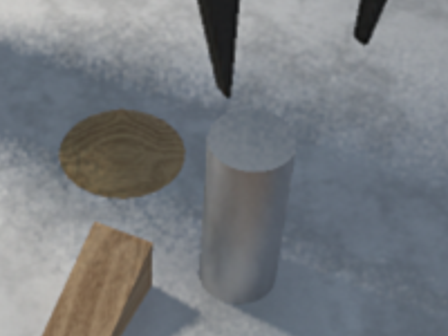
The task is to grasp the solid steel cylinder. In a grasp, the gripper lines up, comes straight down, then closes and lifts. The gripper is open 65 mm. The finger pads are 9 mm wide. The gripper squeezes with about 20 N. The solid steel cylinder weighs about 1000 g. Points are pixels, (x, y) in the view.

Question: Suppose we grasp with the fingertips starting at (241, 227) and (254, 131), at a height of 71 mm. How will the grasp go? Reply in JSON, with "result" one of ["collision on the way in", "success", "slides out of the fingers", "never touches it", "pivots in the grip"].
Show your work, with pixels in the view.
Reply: Way in: clear.
The fingers overlap it by 26 mm from their tips.
Width at the pads: 41 mm
Once gripped, the pads press on it head-on.
Weight: about 1000 g
Center of mass: (244, 211), 0 mm horizontally from the middle of where it's gripped
The pads can hold that.
Answer: {"result": "success"}
